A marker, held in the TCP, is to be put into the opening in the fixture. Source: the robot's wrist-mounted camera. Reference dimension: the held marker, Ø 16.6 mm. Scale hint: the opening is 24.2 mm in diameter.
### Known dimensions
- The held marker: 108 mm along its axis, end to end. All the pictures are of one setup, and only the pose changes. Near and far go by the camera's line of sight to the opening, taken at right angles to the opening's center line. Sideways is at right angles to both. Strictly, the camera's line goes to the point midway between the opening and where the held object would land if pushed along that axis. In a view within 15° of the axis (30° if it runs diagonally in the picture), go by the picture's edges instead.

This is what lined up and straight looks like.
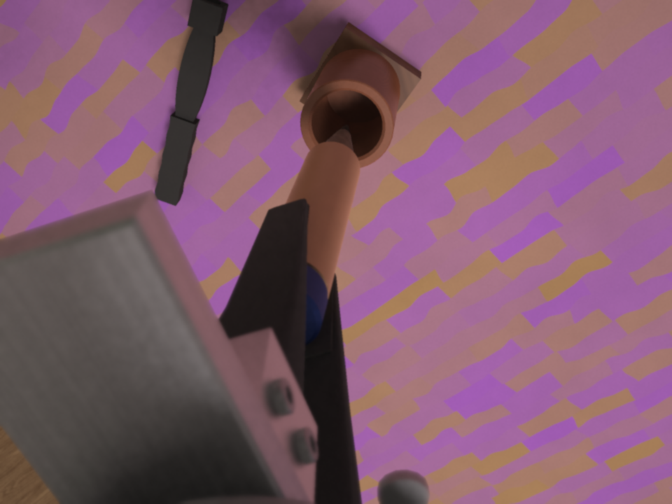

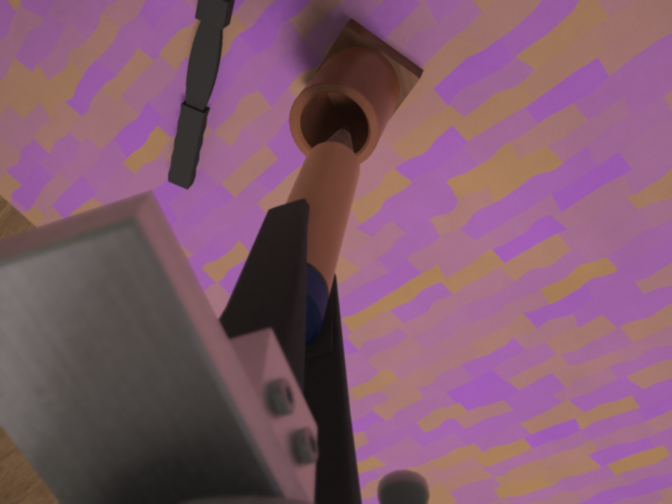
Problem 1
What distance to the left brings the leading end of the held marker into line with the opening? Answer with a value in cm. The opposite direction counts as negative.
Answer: 0.36

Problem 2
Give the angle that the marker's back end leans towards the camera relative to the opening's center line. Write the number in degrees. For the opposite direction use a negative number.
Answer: 6

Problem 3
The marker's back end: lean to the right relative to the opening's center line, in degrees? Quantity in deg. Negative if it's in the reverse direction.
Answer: 4

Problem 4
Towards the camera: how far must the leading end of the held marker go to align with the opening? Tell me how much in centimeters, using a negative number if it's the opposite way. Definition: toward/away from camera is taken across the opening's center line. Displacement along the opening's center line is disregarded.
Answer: -0.38
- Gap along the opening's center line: 0.19 cm

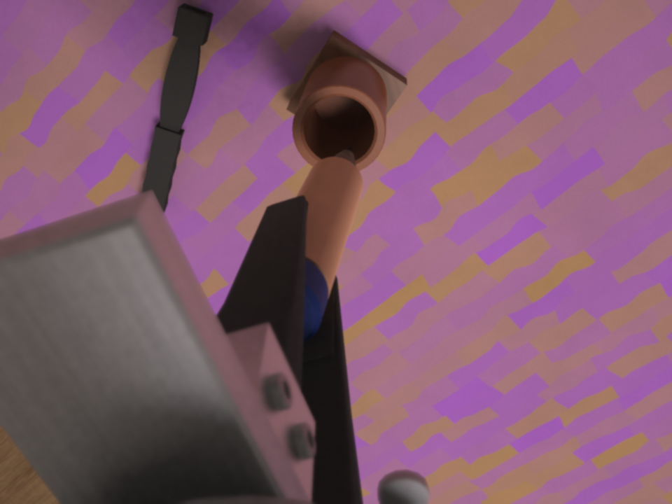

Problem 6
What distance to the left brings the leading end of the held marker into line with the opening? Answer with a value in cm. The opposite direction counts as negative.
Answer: 0.47

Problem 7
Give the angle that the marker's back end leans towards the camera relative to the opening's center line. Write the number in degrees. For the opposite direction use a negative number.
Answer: 3

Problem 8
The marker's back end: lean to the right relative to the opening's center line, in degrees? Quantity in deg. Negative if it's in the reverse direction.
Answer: -5

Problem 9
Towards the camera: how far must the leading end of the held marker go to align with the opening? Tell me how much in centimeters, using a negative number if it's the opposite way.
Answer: 0.50
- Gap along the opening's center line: 0.10 cm

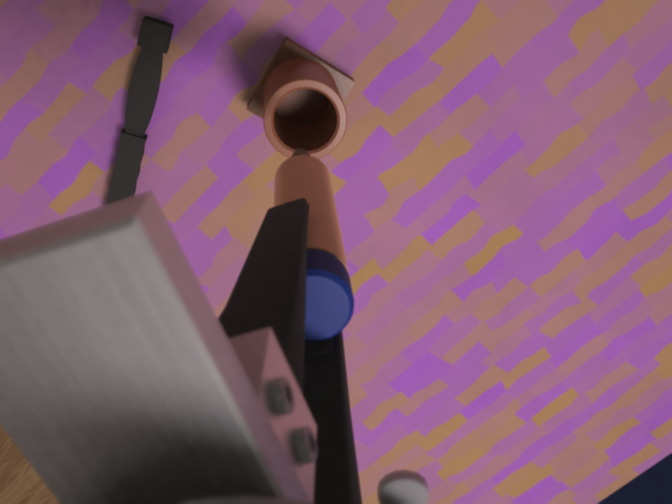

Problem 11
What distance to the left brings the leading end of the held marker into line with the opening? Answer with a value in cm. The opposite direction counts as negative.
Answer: -0.36

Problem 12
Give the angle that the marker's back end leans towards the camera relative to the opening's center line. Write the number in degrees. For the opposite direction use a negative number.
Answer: 1

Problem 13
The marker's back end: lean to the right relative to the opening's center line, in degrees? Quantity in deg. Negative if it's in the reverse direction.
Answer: -1

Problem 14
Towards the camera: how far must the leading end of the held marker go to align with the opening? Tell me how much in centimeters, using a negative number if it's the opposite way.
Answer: 0.07
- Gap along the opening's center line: 2.84 cm

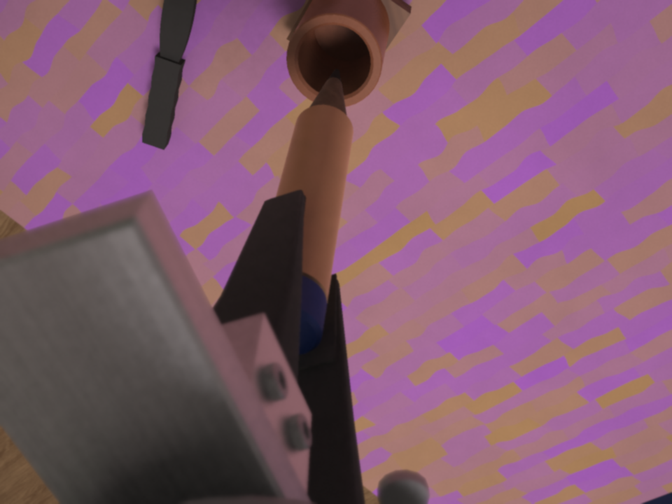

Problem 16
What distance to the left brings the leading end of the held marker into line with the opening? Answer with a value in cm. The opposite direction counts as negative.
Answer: 0.18

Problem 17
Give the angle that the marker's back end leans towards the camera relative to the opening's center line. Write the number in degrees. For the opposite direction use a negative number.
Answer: -7

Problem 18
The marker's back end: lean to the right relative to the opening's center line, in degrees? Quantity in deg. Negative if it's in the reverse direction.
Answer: 4

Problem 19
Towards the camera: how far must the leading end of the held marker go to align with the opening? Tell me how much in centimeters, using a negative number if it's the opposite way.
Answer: -0.07
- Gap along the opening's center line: 0.77 cm

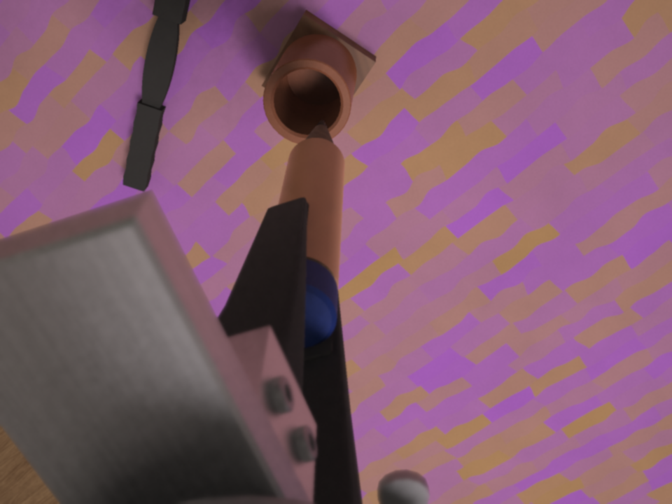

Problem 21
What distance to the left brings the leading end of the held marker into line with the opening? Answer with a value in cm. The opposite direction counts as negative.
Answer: 0.70

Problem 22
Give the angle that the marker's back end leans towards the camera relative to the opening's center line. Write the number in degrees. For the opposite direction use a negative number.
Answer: -1

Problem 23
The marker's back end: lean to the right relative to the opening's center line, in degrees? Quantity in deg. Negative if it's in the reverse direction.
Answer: 3
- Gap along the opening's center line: 1.76 cm

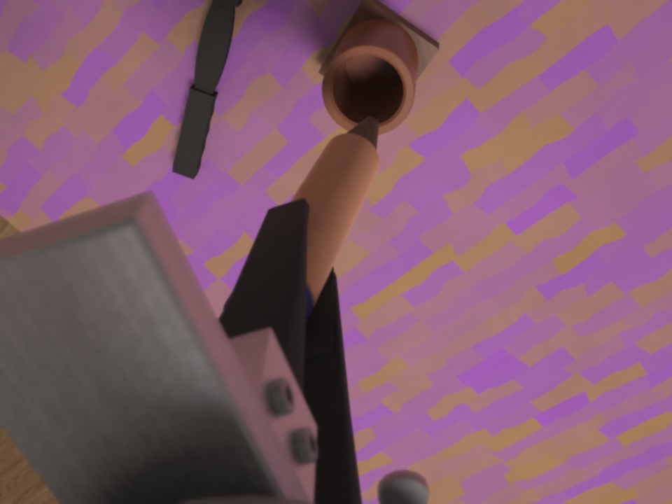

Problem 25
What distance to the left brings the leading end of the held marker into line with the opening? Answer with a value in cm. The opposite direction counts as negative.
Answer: 0.49

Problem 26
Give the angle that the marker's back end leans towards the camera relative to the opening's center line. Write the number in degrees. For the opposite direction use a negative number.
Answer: -6

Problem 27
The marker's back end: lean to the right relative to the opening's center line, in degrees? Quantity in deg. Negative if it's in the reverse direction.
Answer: -7

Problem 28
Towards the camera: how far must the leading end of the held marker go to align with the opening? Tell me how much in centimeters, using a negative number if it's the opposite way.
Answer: 0.21
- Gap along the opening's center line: 1.13 cm

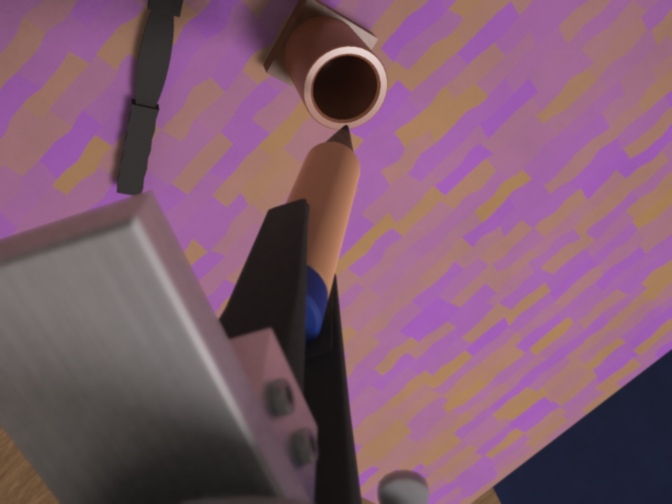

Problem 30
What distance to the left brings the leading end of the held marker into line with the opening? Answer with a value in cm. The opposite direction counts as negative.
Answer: -0.59

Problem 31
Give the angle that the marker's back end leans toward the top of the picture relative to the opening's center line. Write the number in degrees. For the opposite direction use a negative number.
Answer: 3

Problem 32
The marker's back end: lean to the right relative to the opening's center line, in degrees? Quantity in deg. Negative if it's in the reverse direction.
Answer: -21

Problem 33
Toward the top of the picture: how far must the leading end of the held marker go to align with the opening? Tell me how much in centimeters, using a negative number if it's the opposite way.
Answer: 0.38
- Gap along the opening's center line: 2.40 cm
